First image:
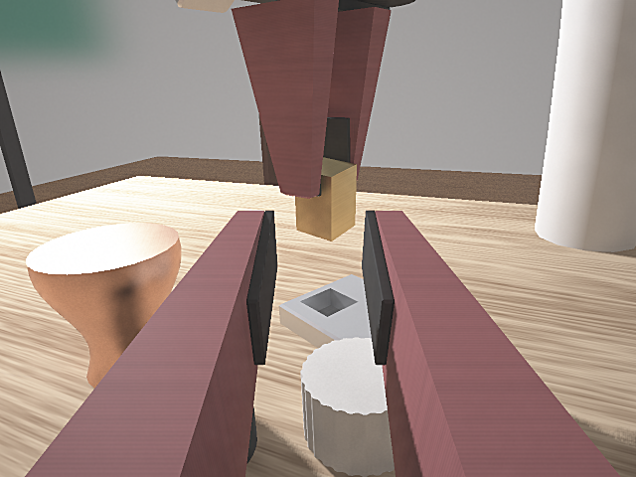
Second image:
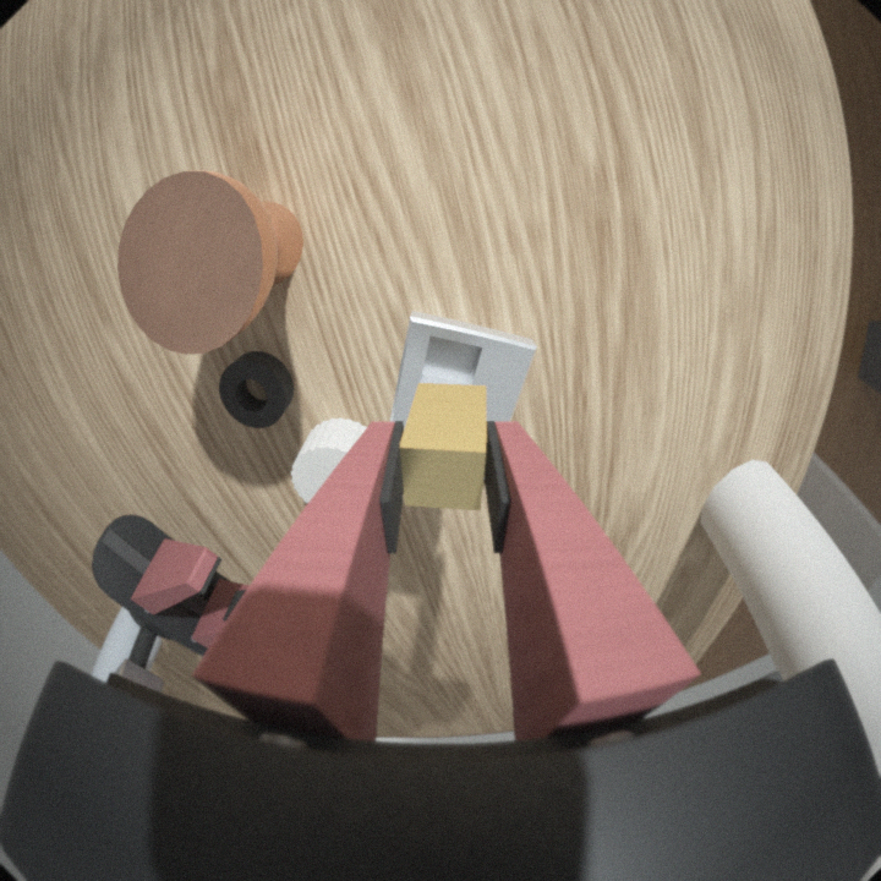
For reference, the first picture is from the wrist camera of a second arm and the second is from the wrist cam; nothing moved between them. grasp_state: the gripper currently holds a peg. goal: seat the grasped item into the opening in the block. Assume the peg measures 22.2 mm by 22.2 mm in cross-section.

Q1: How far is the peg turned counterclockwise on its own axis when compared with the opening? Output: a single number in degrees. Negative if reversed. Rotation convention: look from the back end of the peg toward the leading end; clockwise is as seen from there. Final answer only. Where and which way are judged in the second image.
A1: 13
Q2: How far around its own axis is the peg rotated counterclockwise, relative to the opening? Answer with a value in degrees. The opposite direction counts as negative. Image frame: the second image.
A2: 13
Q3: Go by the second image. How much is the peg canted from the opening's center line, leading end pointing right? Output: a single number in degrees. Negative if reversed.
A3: 6
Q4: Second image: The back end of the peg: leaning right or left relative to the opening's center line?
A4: left
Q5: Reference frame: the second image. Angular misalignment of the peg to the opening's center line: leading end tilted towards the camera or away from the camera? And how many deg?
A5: 5° towards
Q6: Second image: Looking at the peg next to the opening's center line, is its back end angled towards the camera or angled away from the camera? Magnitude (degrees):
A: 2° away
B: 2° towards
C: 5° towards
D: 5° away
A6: D
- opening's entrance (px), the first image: (328, 301)
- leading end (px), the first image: (326, 227)
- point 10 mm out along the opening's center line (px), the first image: (328, 285)
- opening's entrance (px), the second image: (450, 365)
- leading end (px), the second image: (452, 412)
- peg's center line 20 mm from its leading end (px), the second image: (446, 449)
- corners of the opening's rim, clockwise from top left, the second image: (430, 335), (482, 347), (469, 394), (419, 383)
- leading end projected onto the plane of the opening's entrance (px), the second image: (450, 365)
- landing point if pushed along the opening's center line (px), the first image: (328, 301)
